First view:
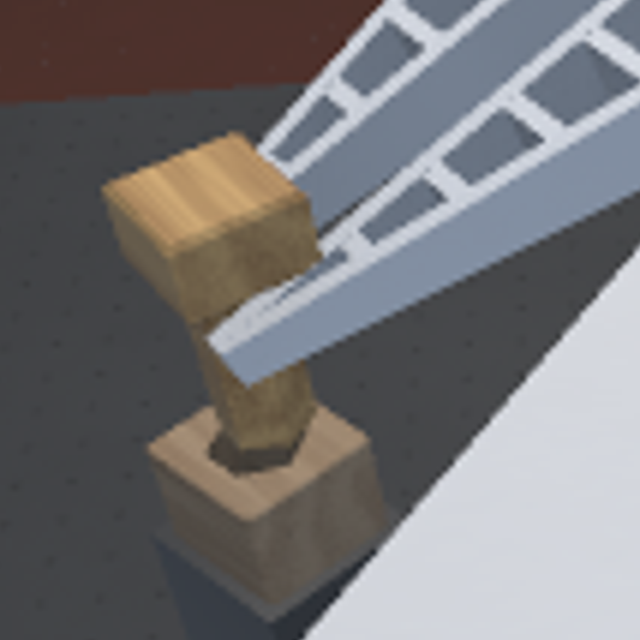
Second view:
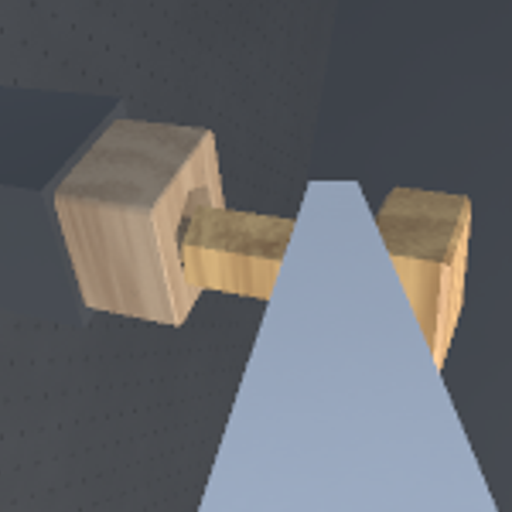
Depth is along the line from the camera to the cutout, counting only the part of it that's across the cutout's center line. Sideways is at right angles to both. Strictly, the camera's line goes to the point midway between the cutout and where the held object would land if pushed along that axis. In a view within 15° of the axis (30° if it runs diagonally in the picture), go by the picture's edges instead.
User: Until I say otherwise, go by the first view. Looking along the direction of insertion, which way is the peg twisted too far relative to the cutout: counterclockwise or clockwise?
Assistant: clockwise

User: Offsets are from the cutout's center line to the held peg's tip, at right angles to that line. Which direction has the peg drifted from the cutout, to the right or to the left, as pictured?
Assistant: It has drifted to the right.

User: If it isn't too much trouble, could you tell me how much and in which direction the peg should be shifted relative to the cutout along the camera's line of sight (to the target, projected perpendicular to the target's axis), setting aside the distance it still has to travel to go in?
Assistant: 2.1 mm toward the camera
